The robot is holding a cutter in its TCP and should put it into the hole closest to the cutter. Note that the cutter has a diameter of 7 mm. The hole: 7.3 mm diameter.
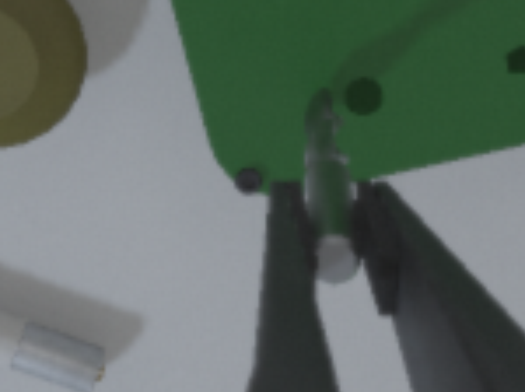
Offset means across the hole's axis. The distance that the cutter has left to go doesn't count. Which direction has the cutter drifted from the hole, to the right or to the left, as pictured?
It has drifted to the left.
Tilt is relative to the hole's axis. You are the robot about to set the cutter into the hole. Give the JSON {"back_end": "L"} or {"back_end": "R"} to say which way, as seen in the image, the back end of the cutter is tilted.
{"back_end": "L"}
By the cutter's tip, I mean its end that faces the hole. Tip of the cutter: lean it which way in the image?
Left
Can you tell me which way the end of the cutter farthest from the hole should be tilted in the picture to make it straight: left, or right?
Right
